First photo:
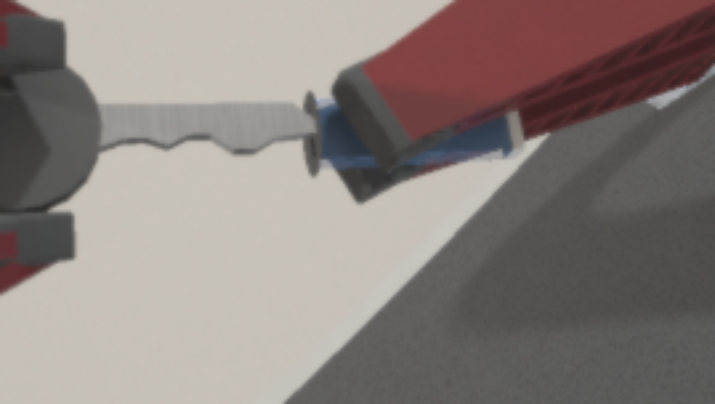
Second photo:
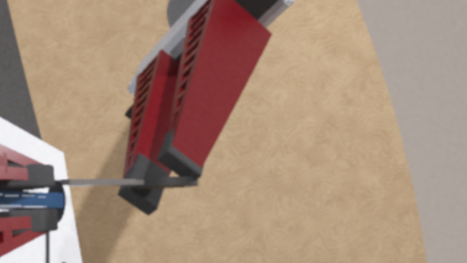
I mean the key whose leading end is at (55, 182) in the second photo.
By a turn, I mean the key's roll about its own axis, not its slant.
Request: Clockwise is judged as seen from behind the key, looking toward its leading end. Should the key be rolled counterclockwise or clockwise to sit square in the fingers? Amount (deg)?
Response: 24.5° clockwise
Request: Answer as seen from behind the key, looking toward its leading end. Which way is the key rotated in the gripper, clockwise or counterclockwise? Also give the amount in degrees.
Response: 24.5° counterclockwise
